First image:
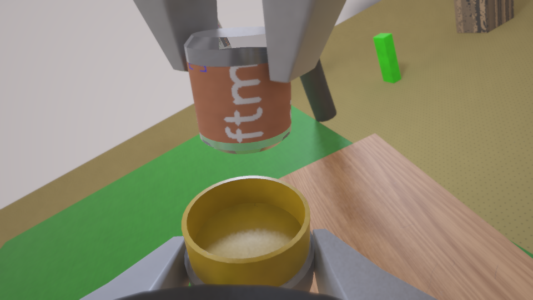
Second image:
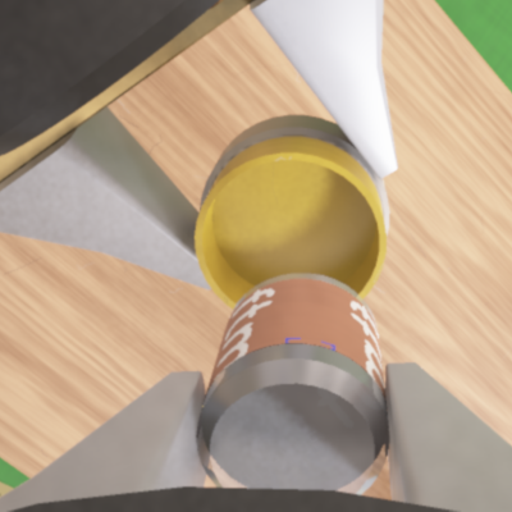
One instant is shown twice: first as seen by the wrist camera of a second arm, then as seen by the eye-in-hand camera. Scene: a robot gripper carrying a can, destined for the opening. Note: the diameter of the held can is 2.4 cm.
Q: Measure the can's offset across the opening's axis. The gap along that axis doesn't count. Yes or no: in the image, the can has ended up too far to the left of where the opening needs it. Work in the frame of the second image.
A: No
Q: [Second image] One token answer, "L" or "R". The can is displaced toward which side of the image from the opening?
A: R
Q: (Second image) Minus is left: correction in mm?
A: -3.6 mm
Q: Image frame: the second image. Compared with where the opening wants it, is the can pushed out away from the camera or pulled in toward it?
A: Pushed out
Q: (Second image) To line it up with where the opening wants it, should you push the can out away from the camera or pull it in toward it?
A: Pull in
